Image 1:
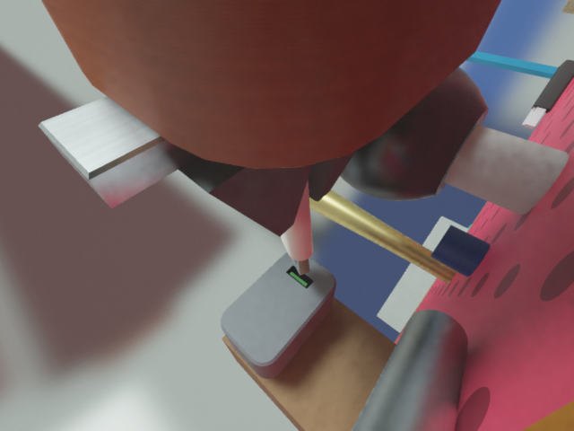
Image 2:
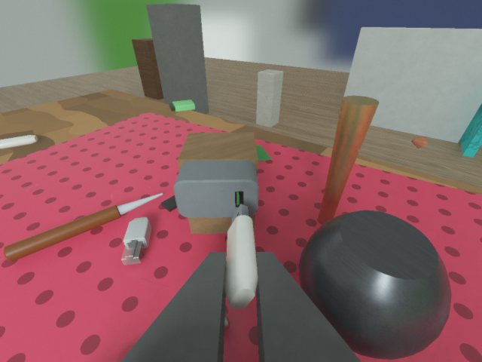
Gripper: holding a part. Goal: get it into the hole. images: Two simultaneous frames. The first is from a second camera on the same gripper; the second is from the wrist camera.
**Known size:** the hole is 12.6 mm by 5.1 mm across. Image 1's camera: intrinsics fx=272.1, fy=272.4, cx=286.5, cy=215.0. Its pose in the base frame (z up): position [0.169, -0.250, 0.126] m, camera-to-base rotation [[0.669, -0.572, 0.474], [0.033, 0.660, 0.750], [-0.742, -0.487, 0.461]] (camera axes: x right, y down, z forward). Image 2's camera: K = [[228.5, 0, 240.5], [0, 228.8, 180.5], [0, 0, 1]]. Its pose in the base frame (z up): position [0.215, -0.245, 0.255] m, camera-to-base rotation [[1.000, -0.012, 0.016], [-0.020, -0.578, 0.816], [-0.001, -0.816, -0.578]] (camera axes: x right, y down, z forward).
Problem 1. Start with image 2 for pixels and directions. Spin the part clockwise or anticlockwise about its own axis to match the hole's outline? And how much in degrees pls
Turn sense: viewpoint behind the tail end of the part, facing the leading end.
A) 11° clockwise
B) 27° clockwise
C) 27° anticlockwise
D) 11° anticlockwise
C

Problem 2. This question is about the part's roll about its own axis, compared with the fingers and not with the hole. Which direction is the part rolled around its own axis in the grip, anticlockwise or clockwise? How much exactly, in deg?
Clockwise, 26°

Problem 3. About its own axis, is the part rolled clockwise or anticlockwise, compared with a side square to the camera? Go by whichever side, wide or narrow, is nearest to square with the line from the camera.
Clockwise

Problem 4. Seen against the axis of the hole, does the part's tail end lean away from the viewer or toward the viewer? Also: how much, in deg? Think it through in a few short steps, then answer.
If it were straight, the part would be seen about 43° from end-on
It's seen about 37° from end-on
Its tail end leans 43 - 37 = 6° toward the viewer, so its leading end points away from the viewer
So: Toward, 6°
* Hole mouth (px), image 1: [299, 276]
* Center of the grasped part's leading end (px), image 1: [299, 262]
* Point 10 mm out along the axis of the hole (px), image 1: [299, 265]
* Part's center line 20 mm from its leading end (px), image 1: [295, 231]
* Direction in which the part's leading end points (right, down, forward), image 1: [0.11, 0.71, 0.69]
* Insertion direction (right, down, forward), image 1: [0.03, 0.66, 0.75]
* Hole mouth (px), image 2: [239, 199]
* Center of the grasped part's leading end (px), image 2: [239, 212]
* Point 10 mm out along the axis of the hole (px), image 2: [239, 210]
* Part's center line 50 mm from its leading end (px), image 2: [241, 294]
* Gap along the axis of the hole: 11.7 mm
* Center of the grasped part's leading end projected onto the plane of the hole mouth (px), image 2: [239, 199]
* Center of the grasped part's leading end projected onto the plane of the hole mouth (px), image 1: [299, 276]

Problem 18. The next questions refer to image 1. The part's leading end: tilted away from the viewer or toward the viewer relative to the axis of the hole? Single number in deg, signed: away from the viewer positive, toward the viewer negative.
-4
